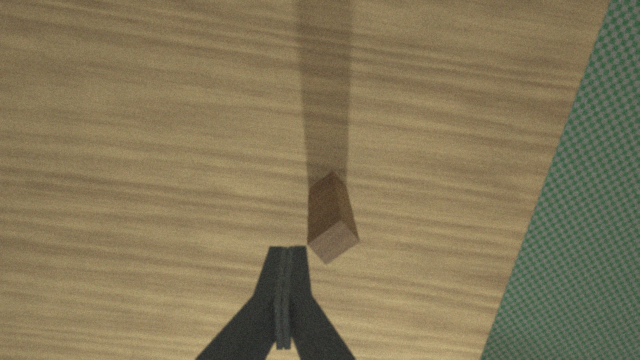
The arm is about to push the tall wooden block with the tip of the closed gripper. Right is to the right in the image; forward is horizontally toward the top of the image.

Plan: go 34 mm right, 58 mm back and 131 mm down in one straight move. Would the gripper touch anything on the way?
Yes
